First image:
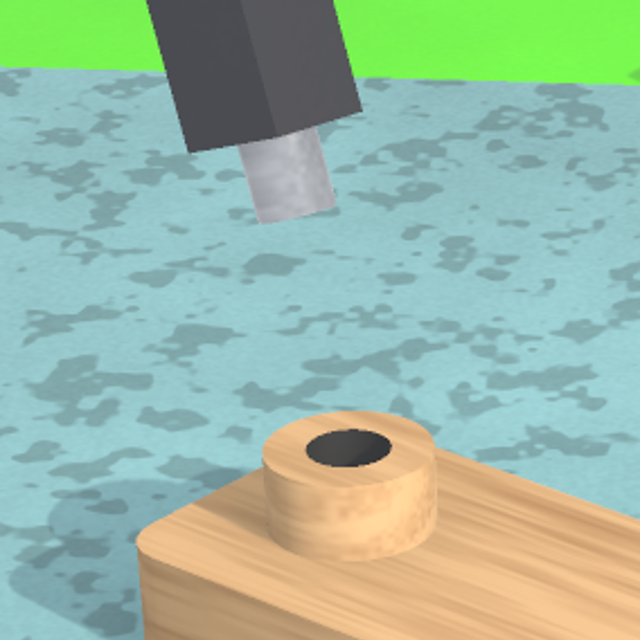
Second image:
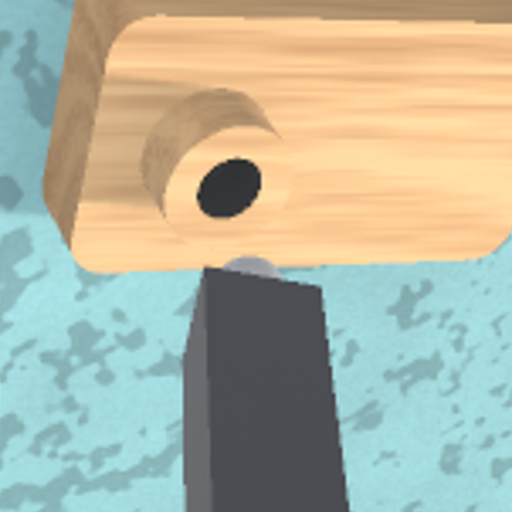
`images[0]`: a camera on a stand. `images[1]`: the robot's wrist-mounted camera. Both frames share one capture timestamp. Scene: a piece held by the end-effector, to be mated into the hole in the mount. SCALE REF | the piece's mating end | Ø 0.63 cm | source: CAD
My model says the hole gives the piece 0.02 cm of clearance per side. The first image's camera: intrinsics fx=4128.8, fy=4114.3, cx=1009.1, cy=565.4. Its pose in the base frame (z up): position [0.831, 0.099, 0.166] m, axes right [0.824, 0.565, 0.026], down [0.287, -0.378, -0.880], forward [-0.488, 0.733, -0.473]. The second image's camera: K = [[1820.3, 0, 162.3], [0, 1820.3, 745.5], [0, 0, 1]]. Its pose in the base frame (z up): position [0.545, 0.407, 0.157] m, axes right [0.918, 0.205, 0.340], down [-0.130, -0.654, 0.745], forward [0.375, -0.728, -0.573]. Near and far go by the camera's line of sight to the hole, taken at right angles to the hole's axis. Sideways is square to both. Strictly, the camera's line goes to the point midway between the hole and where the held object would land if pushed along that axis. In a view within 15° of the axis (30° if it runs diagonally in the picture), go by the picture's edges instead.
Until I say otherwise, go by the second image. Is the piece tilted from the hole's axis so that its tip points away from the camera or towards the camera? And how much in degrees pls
away, 17.8°

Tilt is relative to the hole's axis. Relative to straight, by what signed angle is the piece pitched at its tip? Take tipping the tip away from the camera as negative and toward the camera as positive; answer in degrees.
-17.8°

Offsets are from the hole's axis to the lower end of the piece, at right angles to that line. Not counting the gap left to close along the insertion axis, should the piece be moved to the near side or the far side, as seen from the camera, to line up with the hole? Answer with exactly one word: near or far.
far

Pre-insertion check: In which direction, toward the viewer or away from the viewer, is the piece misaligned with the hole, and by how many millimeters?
Toward the viewer, 5 mm
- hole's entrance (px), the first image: (348, 448)
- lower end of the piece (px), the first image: (297, 214)
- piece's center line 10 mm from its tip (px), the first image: (264, 90)
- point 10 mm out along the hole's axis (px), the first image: (342, 334)
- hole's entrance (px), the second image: (229, 189)
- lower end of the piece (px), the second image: (248, 286)
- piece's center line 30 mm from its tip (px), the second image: (261, 477)
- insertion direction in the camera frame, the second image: [-0.34, -0.75, 0.57]
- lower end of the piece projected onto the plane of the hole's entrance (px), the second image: (178, 172)
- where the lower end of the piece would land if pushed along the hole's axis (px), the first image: (310, 420)

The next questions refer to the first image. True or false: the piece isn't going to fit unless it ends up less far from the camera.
True

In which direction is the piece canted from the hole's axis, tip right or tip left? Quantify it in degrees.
right, 11.7°

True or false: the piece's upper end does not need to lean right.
false
